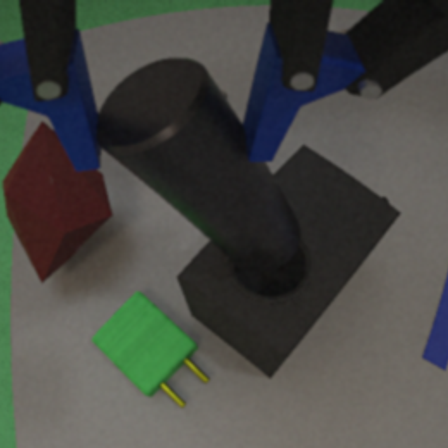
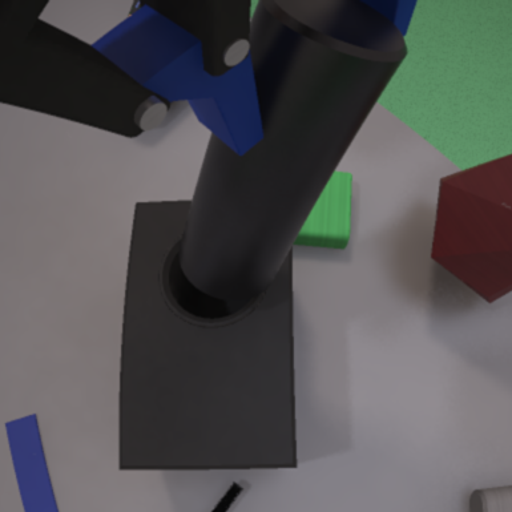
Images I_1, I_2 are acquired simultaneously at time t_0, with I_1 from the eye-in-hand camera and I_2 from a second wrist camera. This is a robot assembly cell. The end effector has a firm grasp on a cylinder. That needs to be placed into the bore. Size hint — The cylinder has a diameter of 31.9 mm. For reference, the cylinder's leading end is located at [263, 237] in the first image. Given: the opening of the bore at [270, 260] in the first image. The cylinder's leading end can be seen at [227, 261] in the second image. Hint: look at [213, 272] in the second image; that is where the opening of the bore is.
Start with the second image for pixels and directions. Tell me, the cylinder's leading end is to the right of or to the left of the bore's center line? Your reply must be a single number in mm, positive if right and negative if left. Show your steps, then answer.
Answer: Tip at [227, 261], bore at [213, 272]
Gap along the axis ≈ 12.6 mm
Pushed straight in, it lands at [230, 275]
Its miss has a component of 15.5 px right
Scale that way ≈ 2.9 px/mm
Offset = 15.5 / 2.9 = 5.3 mm
So: 5.3

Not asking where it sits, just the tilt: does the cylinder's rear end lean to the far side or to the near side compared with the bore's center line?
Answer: far side

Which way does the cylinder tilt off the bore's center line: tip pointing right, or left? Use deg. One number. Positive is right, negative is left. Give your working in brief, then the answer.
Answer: Tip at [227, 261]
50 mm back along its center line: [276, 142]
If it were straight, that would be at [214, 174]
The difference has a component of 69.7 px right
At about 4.27 px/mm, that's 69.7 / 4.27 = 16.3 mm
Its rear end leans asin(16.3 / 50) = 19° that way, so its tip points left
So: -19

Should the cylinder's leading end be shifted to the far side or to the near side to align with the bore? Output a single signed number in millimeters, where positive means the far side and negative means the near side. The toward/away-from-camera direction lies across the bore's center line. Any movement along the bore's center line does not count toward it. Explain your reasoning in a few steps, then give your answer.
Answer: The second image: tip at [227, 261], bore at [213, 272]
The first image: tip at [263, 237], bore at [270, 260]
Let g be the gap along the axis, d the offset away from the second image's camera, and s the offset to the right in the second image
s ≈ 5.3 mm
In the second image it looks 2.3 mm out along the axis: 0.39 g + 0.92 d - 0.04 s = 2.3
In the first image it looks 8.6 mm out along the axis: 0.4 g - 0.89 d + 0.21 s = 8.6
Solving: g = 12.8 mm, d = -2.7 mm
So: 2.7
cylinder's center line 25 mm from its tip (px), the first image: [241, 209]
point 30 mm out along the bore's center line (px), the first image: [276, 228]
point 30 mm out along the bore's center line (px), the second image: [203, 233]
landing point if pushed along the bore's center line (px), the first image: [261, 250]

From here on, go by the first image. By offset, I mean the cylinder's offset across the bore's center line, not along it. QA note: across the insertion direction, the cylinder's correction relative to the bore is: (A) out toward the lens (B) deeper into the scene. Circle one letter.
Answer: A
